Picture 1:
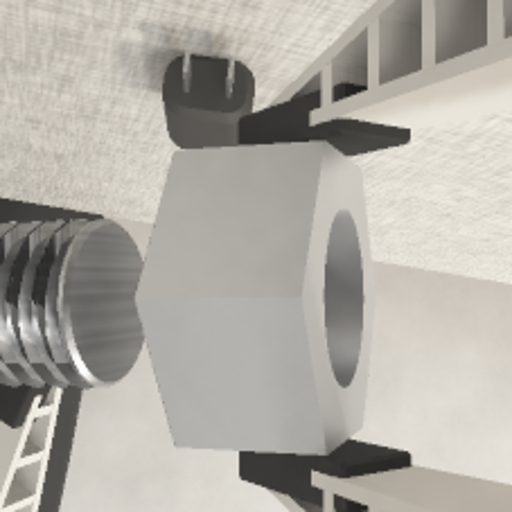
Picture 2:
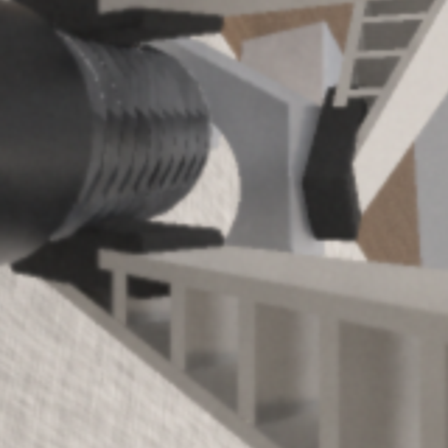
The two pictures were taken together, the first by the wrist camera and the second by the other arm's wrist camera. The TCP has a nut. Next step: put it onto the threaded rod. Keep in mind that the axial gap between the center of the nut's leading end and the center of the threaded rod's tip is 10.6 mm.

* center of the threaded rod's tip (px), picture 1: [113, 303]
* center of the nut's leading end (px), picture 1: [206, 298]
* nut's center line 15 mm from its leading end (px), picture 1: [307, 297]
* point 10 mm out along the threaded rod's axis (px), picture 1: [179, 303]
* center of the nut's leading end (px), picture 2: [156, 186]
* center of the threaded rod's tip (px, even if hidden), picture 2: [129, 131]
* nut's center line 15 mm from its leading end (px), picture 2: [191, 181]
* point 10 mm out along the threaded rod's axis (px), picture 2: [157, 131]
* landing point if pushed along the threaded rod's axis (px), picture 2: [126, 190]
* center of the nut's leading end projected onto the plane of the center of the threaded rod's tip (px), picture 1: [139, 298]
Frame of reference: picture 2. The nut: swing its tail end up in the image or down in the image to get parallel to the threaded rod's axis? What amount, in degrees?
0.0°
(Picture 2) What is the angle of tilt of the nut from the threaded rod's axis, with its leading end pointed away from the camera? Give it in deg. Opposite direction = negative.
-0.1
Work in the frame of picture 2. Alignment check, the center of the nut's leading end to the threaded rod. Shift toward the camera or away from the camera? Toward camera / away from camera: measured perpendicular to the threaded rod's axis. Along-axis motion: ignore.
toward
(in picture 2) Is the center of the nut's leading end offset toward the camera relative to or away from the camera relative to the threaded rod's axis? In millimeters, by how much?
1 mm away
